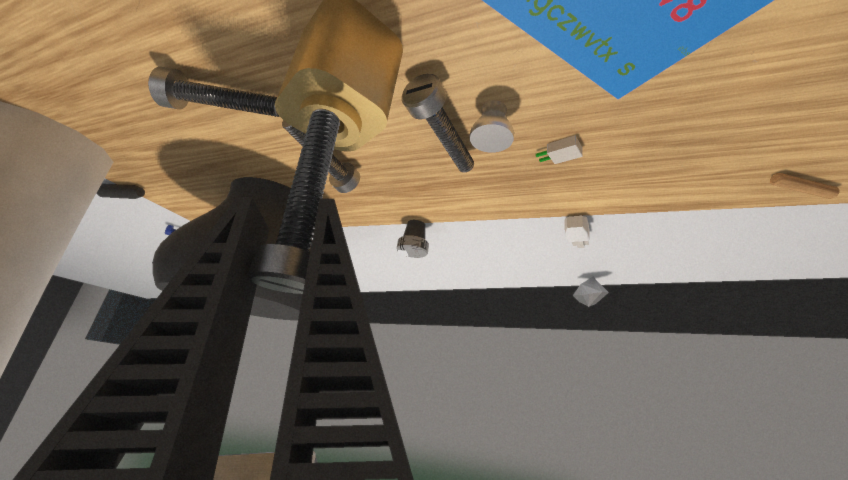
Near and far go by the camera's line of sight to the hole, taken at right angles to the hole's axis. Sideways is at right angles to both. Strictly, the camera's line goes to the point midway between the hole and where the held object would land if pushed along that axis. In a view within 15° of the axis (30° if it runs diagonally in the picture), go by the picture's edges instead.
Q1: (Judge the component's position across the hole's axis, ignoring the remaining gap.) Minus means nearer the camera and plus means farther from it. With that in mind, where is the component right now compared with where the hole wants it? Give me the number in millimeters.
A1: -13.9 mm
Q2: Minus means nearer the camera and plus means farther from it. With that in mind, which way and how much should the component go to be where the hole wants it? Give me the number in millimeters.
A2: +13.9 mm
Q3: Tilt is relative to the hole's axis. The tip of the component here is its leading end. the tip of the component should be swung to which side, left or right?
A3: right
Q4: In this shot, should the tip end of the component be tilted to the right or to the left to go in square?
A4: It should be tilted to the right.
